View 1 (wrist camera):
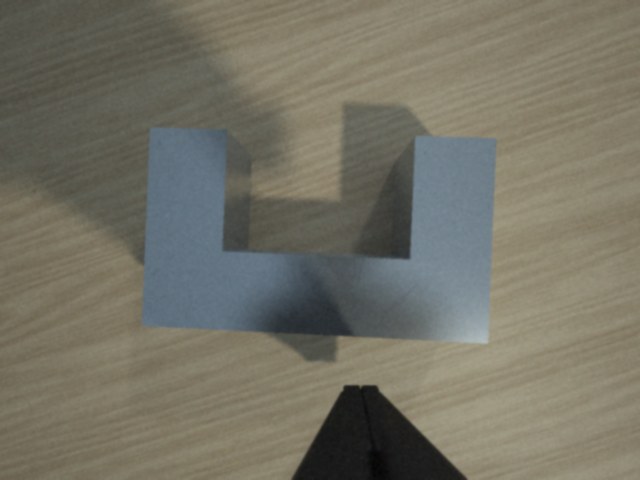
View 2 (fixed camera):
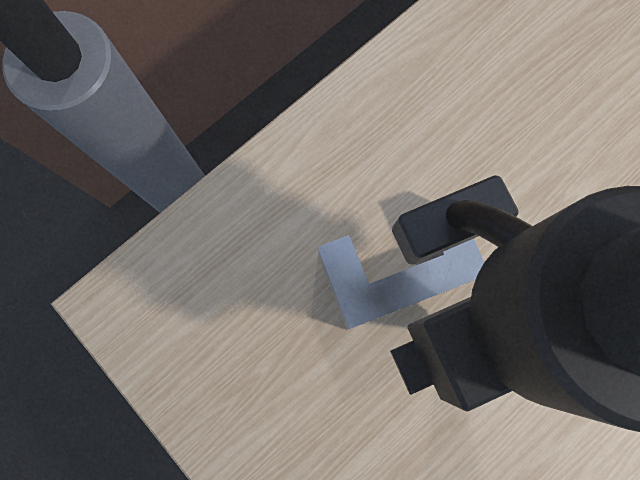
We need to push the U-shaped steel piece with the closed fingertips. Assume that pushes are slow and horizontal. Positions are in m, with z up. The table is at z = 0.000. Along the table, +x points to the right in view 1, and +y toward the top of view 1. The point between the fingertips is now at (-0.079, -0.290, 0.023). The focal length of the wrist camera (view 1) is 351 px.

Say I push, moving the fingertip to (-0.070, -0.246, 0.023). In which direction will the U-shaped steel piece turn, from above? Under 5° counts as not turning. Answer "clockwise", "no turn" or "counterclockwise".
counterclockwise

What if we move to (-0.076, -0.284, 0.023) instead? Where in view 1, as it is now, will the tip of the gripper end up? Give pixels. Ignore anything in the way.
(370, 389)

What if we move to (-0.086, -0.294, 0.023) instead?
(341, 415)

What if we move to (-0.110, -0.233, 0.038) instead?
(263, 242)
